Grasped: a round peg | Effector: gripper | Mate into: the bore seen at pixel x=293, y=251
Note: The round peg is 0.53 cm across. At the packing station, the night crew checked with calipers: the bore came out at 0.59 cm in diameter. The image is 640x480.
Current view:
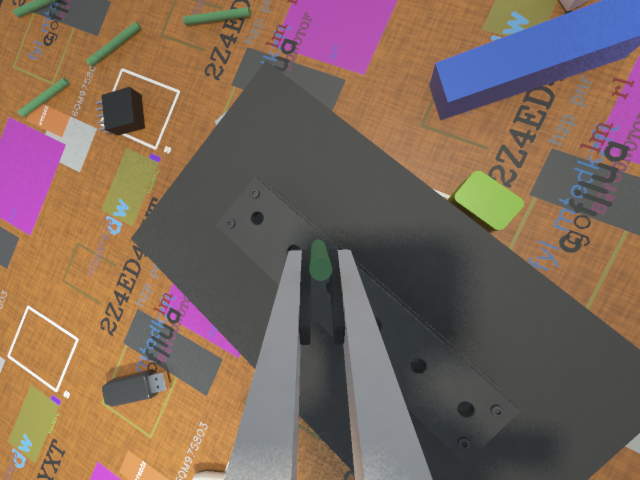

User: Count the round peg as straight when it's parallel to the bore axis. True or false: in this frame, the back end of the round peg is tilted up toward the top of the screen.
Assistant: False

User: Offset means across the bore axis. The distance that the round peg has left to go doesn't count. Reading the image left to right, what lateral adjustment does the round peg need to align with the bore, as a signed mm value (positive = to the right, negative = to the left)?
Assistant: -12.6 mm

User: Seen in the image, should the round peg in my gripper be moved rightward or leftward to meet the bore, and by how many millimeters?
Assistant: Leftward, 12.6 mm

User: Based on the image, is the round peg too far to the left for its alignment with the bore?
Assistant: No

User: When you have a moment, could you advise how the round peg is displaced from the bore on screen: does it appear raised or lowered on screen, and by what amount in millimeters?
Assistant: Raised, 2.1 mm

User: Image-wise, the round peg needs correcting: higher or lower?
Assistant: Lower

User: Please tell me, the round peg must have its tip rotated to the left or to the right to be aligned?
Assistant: To the right.

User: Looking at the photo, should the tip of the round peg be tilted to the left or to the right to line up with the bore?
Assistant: To the right.

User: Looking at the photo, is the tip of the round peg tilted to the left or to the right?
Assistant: To the left.
